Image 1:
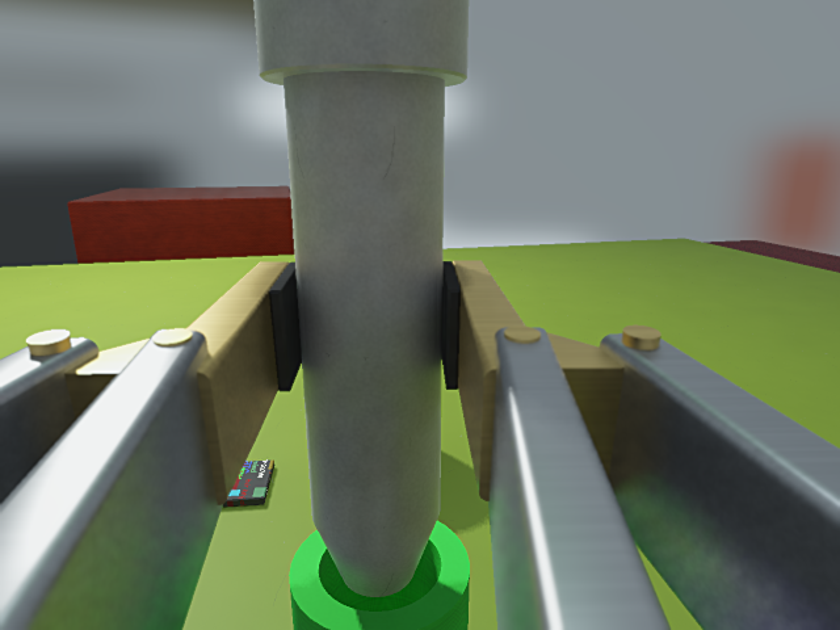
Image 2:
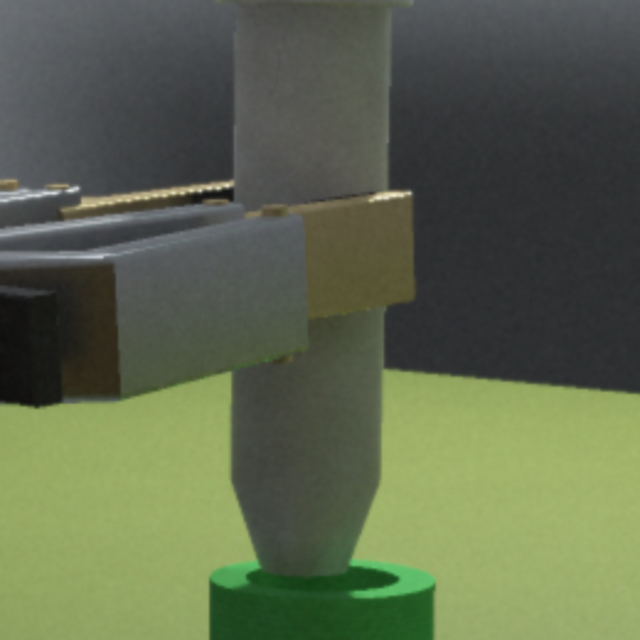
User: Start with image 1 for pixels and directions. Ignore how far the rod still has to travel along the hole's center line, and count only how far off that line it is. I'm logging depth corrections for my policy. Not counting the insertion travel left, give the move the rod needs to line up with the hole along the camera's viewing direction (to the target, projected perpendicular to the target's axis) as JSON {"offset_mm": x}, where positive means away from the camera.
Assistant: {"offset_mm": 4.8}
